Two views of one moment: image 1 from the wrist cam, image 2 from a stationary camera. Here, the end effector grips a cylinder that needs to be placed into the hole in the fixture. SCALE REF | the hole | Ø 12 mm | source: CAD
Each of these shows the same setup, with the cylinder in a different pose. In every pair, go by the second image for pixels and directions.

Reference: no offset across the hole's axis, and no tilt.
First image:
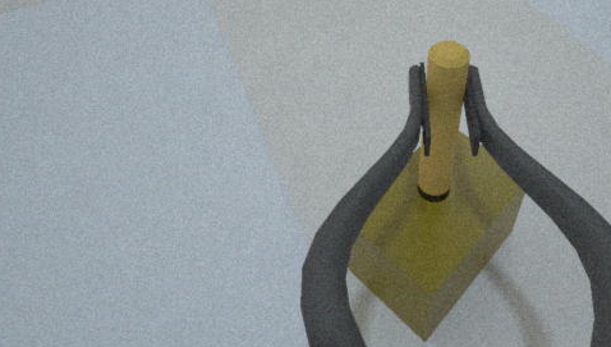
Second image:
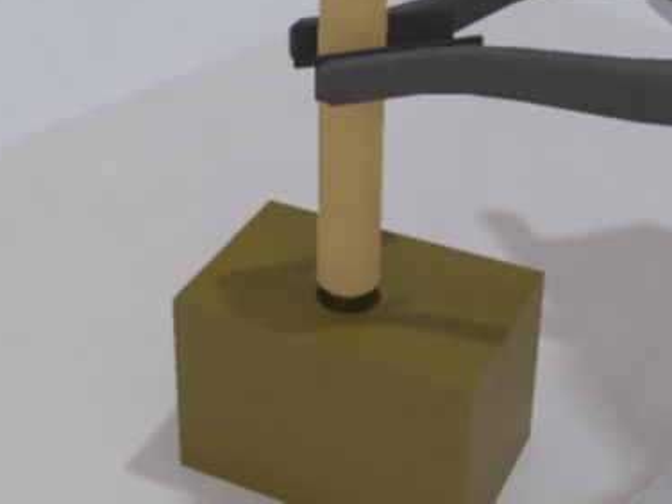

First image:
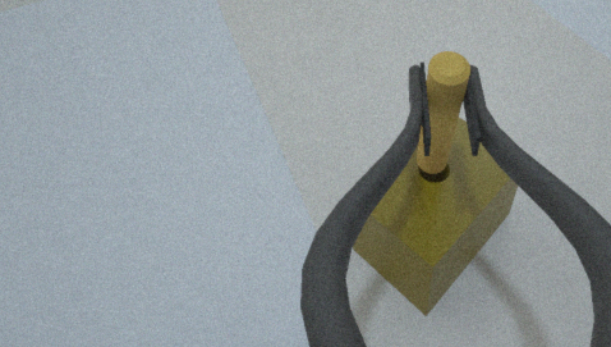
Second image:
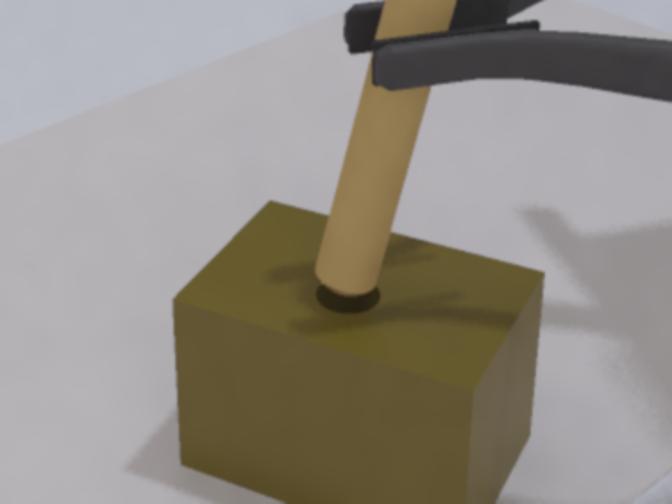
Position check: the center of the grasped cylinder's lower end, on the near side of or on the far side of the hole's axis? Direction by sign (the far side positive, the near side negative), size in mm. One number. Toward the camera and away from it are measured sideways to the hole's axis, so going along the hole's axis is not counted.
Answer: -1.4

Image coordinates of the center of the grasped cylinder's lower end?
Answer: [343, 283]

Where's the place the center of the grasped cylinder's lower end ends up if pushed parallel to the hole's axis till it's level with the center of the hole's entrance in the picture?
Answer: [343, 299]

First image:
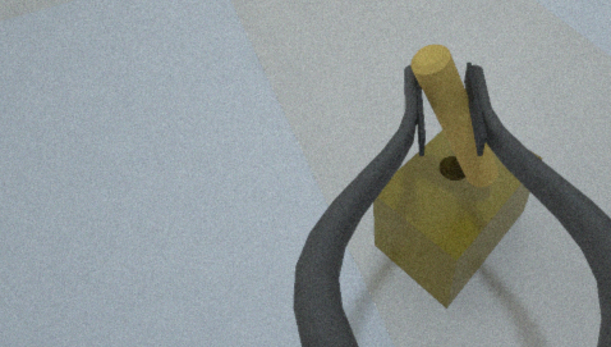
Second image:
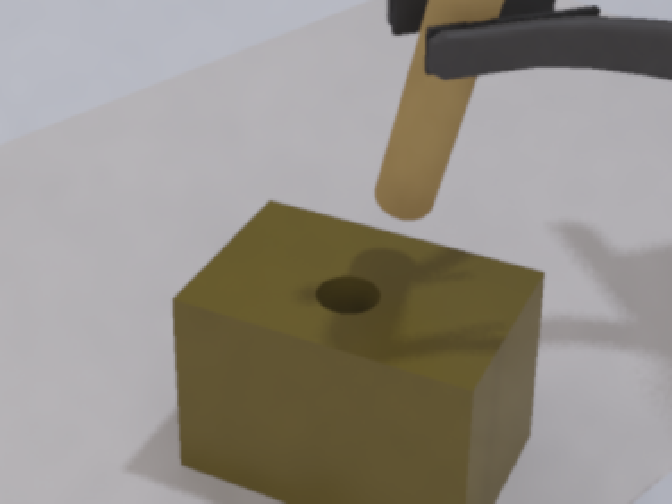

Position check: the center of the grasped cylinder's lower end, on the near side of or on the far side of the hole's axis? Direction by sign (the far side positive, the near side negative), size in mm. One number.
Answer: 11.6

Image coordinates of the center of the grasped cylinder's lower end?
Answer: [402, 201]

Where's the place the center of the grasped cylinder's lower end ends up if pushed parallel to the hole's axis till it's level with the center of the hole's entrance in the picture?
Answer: [400, 261]

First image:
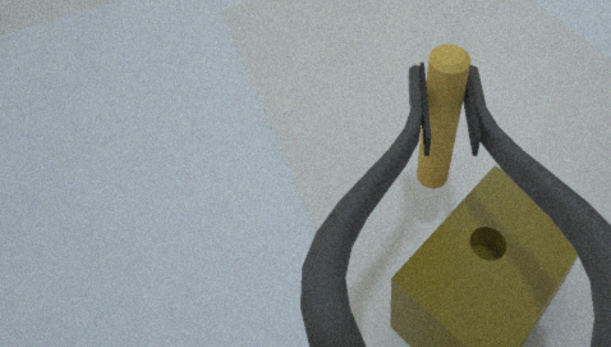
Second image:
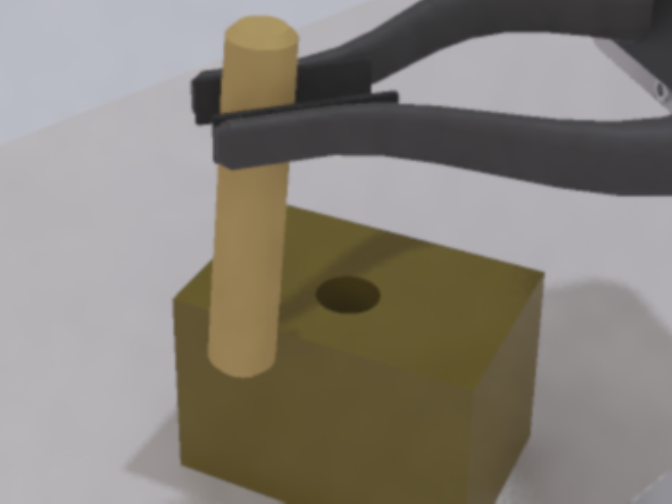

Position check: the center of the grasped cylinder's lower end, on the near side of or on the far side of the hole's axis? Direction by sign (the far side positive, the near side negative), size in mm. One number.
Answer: -23.0

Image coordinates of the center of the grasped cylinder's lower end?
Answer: [241, 363]

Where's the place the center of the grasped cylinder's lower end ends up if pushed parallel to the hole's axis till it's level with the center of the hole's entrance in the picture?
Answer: [241, 373]

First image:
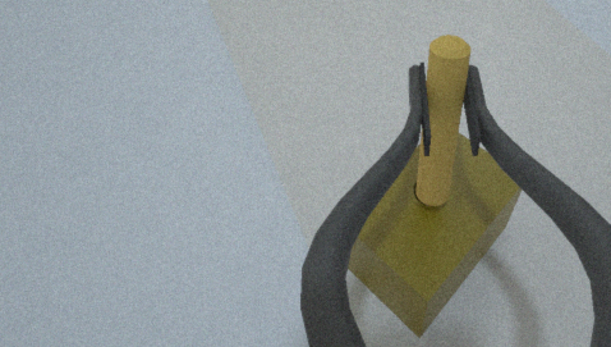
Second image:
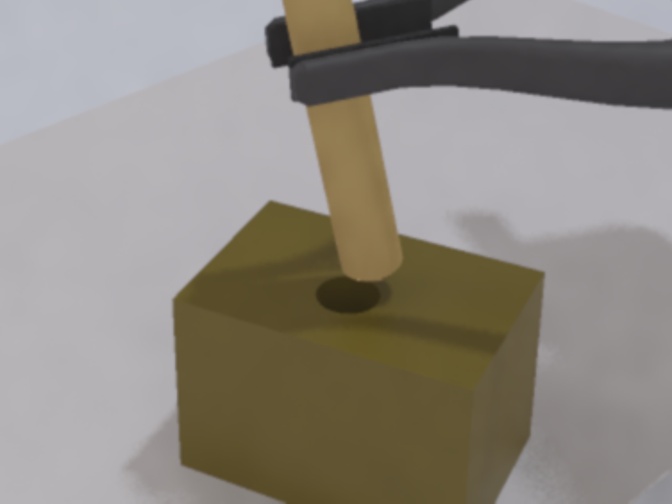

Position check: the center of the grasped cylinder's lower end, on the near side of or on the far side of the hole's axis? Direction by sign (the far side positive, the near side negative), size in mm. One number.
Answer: 1.7

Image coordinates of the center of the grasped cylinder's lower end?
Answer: [373, 268]

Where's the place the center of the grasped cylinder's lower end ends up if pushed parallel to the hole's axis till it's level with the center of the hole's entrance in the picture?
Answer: [372, 290]

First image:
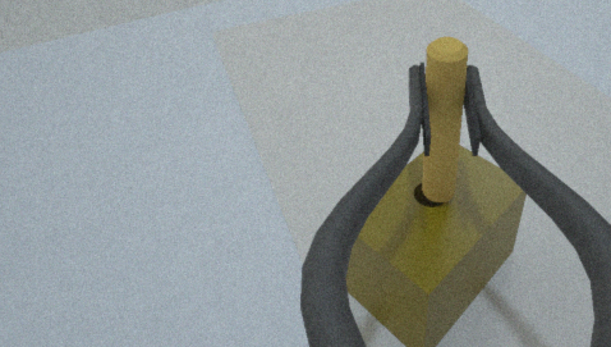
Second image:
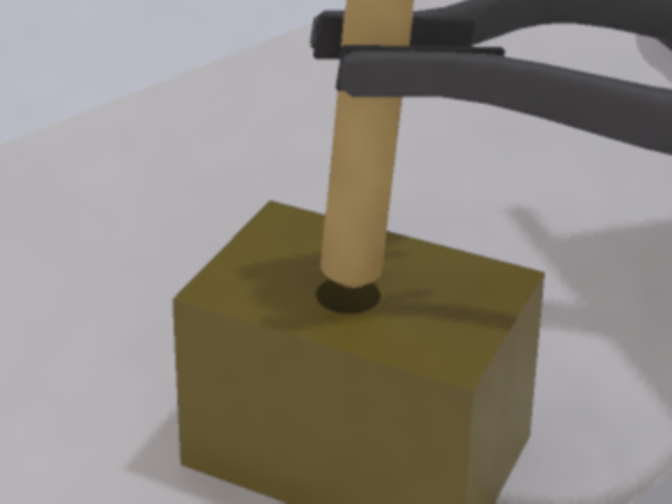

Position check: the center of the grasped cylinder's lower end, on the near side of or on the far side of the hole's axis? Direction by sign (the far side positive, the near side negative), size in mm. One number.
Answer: 2.9

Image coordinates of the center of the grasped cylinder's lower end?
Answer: [350, 274]

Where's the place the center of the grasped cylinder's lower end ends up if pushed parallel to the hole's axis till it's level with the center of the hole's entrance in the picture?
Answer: [350, 285]
